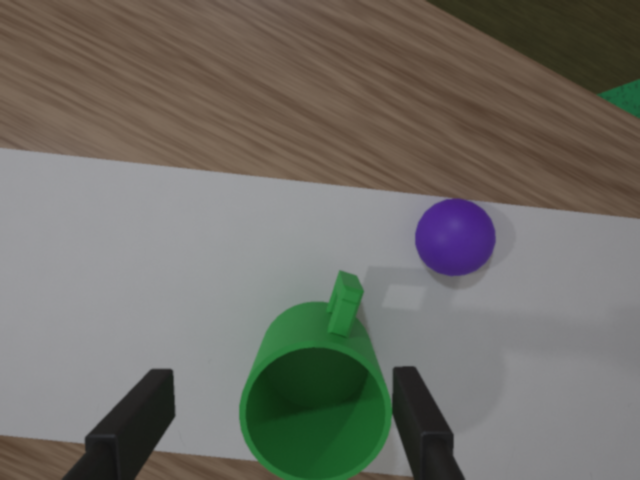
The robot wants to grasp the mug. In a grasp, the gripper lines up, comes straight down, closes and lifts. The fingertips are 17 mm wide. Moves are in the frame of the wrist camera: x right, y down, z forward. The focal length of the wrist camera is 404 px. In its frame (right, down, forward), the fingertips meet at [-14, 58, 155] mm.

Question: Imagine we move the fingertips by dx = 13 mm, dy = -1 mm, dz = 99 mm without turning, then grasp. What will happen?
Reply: It's held firmly, and lifts cleanly.

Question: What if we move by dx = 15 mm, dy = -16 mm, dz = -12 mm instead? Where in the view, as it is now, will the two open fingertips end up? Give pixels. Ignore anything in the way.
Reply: [204, 360] and [439, 358]

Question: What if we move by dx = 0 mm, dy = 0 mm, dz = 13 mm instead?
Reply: [186, 380] and [386, 379]

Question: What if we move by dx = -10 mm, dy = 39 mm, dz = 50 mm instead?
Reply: [191, 433] and [355, 431]
